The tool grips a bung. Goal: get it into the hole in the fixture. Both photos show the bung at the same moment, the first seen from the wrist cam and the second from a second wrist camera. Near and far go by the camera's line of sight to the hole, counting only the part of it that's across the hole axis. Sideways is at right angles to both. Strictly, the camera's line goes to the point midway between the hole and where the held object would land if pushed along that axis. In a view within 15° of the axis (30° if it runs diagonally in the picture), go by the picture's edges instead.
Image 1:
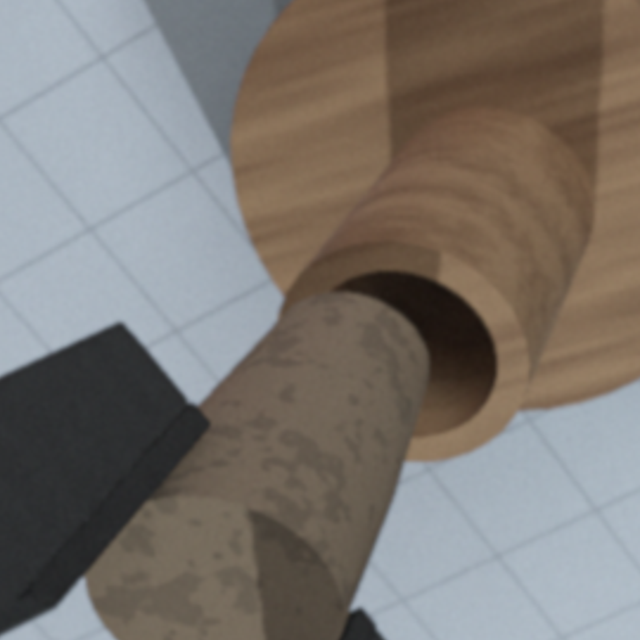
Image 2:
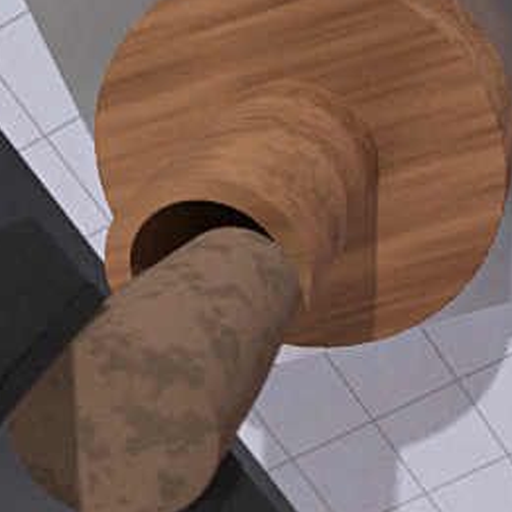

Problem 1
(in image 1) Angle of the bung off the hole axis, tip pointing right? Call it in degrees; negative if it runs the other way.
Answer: -2
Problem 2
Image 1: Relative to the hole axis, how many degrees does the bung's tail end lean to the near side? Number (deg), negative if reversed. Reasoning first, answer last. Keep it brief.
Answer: Tip at (351, 359)
20 mm back along its center line: (238, 556)
If it were straight, that would be at (232, 538)
The difference has a component of 13.4 px to the far side
At about 14.61 px/mm, that's 13.4 / 14.61 = 0.9 mm
Its tail end leans asin(0.9 / 20) = 3° that way, so its tip points to the near side
Answer: -3
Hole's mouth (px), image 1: (402, 356)
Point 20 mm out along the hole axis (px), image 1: (298, 530)
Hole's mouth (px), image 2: (207, 271)
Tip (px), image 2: (237, 286)
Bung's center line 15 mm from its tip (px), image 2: (165, 371)
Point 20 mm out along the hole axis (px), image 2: (105, 401)
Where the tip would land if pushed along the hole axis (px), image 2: (243, 277)
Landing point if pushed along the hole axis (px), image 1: (358, 348)
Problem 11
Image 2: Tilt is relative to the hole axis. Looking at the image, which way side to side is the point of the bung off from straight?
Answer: Right
